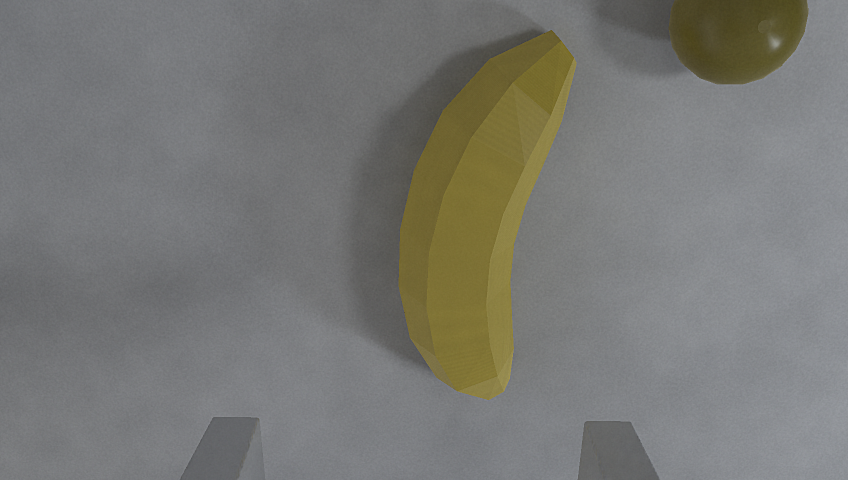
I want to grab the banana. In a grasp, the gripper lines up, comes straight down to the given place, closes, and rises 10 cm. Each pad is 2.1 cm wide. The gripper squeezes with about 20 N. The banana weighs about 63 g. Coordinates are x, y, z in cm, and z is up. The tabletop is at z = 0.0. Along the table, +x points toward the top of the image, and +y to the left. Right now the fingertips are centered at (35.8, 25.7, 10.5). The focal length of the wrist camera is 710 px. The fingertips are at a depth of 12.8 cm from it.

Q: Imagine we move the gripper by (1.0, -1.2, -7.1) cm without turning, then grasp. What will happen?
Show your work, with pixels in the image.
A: Open fingertips: (363, 257) and (576, 259)
Their height above the table: 3.3 cm
Way in: clear.
Between the pads: nothing. They close 0.4 cm short of it.
Answer: The fingers miss it, and close on air.

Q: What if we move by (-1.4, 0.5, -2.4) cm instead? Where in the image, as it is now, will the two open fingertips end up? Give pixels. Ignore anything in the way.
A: (271, 443) and (531, 446)

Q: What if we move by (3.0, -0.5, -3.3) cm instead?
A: (311, 244) and (586, 247)

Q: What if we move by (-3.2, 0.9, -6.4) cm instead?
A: (291, 404) and (494, 406)
